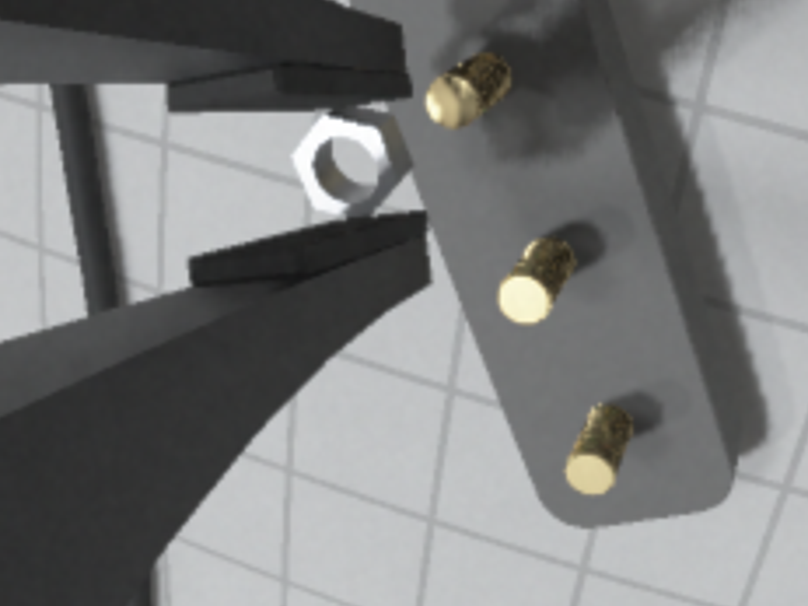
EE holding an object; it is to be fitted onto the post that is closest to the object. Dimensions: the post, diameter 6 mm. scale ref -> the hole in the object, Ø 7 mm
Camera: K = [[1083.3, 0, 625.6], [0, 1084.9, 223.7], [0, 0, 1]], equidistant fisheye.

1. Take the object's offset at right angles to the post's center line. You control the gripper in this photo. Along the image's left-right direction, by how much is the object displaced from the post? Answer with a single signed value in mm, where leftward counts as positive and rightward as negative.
+7 mm
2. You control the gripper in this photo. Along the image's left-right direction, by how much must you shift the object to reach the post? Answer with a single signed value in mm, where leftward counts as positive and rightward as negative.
-7 mm
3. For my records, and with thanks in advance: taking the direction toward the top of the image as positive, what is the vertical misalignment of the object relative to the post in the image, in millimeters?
-4 mm
